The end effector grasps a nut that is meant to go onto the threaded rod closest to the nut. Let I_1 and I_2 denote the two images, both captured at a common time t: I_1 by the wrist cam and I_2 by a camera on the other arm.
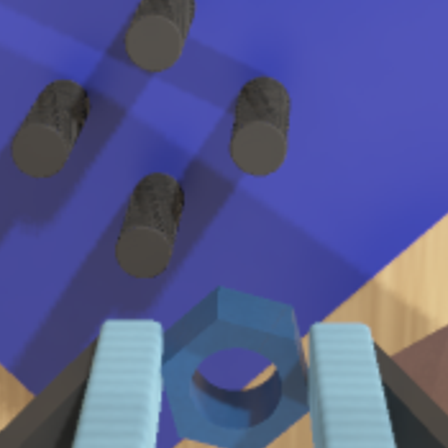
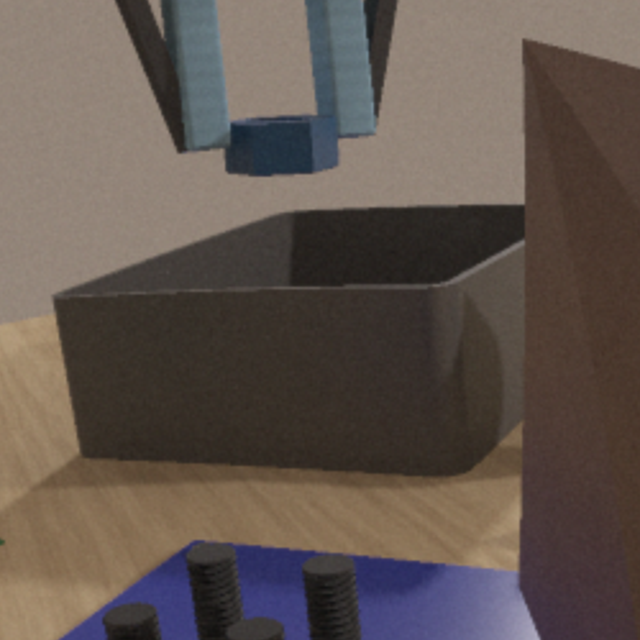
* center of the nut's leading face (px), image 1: (236, 351)
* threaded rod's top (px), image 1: (258, 149)
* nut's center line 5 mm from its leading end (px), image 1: (236, 378)
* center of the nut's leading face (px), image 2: (282, 169)
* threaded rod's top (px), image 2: (327, 563)
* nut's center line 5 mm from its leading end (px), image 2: (280, 132)
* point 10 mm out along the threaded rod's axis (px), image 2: (320, 499)
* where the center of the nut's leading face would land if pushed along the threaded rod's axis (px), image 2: (329, 565)
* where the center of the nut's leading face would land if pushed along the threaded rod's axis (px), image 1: (258, 154)
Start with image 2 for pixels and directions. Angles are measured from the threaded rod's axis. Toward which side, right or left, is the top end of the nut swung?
right
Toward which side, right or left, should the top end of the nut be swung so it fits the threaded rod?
left
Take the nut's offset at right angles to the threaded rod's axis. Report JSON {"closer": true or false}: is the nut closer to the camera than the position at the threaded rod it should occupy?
{"closer": true}
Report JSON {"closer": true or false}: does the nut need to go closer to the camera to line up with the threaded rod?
{"closer": false}
